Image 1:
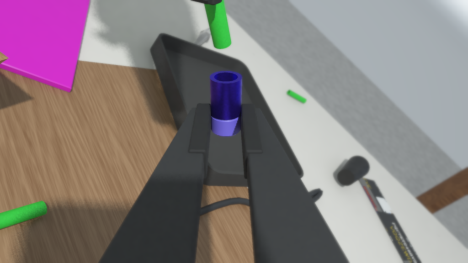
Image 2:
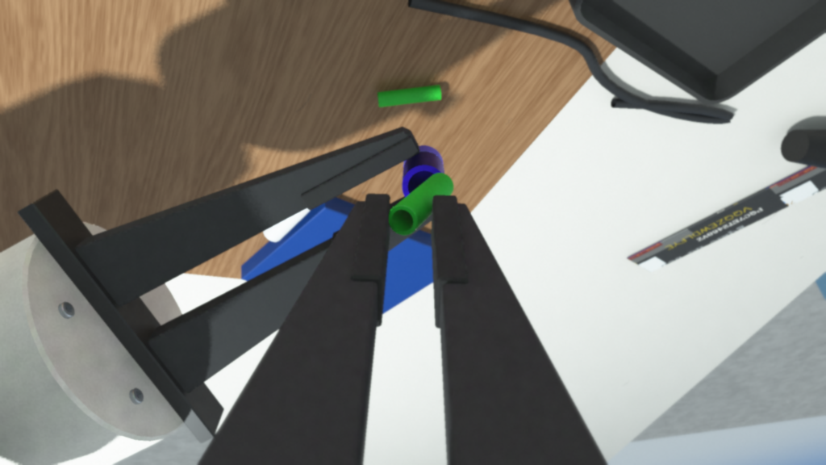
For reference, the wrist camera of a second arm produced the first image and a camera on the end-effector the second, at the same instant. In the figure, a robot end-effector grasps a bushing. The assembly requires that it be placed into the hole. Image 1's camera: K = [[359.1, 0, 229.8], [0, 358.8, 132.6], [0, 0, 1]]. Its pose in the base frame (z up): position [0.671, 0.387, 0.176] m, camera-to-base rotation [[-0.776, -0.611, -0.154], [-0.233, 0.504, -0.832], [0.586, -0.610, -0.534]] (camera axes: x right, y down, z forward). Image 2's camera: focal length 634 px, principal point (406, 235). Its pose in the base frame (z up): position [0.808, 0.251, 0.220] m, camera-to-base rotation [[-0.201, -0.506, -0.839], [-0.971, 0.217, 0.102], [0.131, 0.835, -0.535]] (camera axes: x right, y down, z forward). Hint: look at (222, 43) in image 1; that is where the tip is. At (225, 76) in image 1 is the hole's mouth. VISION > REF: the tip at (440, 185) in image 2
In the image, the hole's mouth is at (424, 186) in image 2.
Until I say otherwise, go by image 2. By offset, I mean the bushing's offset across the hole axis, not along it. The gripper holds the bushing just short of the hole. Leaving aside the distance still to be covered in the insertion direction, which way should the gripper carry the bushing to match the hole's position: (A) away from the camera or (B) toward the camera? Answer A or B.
A
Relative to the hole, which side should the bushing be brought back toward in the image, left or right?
Left
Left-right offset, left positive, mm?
-5 mm
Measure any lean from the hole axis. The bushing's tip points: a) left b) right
b
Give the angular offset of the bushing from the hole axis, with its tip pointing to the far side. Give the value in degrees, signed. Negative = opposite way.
3
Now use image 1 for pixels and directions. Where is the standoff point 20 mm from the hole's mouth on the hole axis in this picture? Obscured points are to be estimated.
(226, 24)
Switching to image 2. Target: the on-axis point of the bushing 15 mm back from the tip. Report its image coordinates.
(423, 201)
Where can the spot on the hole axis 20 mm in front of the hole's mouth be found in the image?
(425, 210)
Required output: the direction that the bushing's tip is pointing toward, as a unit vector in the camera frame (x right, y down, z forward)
[0.33, -0.33, 0.89]
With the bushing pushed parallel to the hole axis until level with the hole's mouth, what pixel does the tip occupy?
(439, 173)
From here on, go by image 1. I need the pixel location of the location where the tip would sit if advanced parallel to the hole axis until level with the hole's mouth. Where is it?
(222, 71)
